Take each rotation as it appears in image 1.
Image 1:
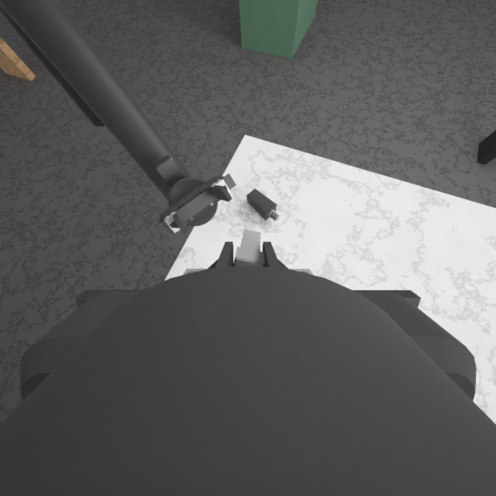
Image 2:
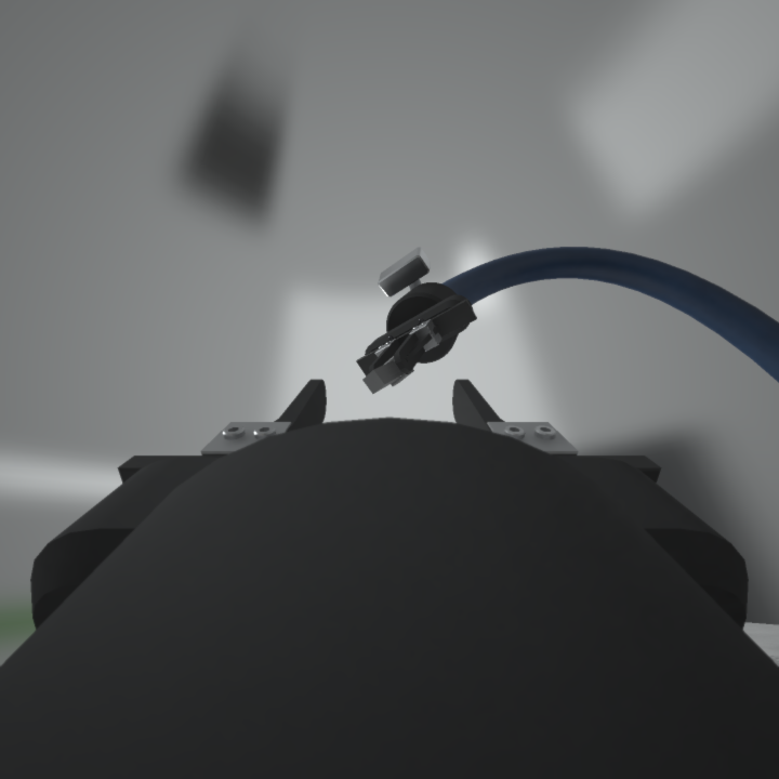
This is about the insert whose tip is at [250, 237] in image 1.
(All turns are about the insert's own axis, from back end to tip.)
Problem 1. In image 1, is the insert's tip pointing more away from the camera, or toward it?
away
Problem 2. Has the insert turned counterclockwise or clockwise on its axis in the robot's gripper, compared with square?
clockwise
